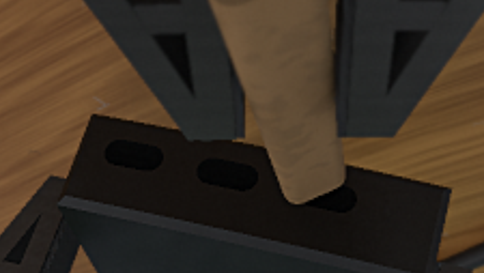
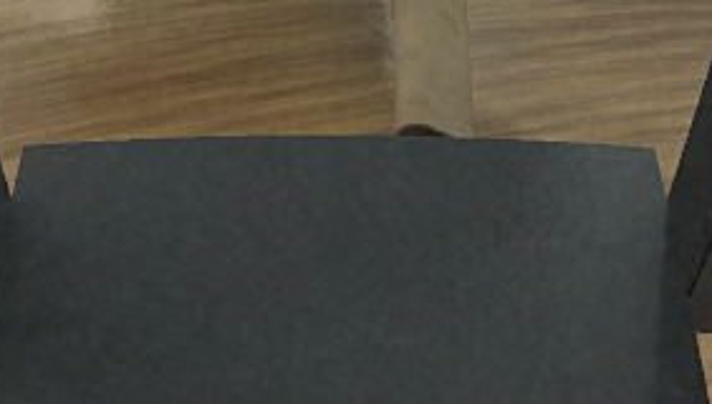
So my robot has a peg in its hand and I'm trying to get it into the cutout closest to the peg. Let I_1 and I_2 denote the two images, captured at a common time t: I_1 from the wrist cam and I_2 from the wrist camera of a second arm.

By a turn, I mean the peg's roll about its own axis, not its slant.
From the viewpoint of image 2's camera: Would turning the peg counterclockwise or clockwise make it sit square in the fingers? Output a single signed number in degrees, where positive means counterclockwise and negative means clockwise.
+23
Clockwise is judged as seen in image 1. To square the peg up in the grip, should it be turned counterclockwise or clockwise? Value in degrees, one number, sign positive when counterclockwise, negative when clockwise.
-23
